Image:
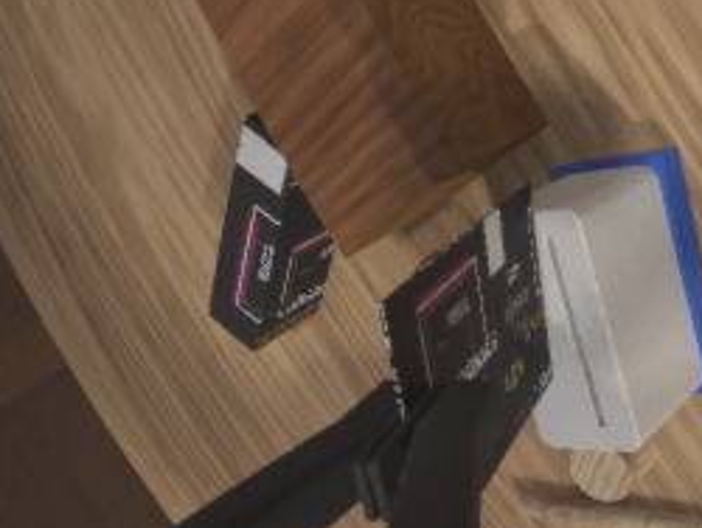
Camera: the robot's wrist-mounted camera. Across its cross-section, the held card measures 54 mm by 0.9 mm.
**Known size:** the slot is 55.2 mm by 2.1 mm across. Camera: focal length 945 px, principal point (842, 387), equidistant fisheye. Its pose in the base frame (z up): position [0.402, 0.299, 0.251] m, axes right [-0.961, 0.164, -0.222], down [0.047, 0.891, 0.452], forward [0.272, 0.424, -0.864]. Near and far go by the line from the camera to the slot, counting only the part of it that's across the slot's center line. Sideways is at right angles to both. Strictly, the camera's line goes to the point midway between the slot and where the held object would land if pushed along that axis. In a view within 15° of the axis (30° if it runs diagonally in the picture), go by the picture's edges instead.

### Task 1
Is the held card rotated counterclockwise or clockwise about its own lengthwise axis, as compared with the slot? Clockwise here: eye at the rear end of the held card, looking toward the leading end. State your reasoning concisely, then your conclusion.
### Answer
Across its leading end, its midline runs from (529, 188) to (551, 372)
Matched to the slot, that would run from (514, 190) to (566, 371)
So it's rolled about 9° clockwise
Final answer: clockwise
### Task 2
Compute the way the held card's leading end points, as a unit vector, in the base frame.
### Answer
[0.22, 0.00, -0.97]
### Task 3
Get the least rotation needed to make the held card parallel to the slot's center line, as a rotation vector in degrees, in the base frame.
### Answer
[0, 20, 0]
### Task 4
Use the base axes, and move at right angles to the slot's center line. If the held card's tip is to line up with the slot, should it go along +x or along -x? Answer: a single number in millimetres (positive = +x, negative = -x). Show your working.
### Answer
Move down in the image ≈ 16.5 mm, along [-0.41, 0.91, 0.05]
Move farther from the camera ≈ 2.7 mm, along [0.91, 0.41, -0.11]
x: 16.5 × -0.41 + 2.7 × 0.91 = -4.3 mm
Final answer: -4.3
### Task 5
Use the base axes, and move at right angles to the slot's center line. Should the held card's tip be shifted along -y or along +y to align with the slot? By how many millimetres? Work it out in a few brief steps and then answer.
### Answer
Move down in the image ≈ 16.5 mm, along [-0.41, 0.91, 0.05]
Move farther from the camera ≈ 2.7 mm, along [0.91, 0.41, -0.11]
y: 16.5 × 0.91 + 2.7 × 0.41 = 16.1 mm
Final answer: 16.1 mm +y
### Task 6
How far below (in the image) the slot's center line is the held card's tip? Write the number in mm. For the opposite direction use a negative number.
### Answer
-16.5
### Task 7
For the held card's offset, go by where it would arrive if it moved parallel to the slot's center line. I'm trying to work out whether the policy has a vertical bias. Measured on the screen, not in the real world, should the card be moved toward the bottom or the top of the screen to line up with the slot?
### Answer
Bottom
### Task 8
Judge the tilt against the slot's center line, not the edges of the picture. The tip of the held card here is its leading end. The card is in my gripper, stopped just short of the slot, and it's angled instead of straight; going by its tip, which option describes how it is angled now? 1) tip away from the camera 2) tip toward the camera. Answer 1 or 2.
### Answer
1
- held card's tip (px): (540, 283)
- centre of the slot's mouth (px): (574, 335)
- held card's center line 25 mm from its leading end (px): (509, 318)
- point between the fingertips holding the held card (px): (439, 406)
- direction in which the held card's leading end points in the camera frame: [0.00, -0.43, 0.90]
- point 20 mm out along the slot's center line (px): (531, 368)
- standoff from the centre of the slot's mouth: 3.0 mm
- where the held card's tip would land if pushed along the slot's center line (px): (546, 279)
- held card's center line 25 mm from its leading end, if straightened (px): (480, 322)
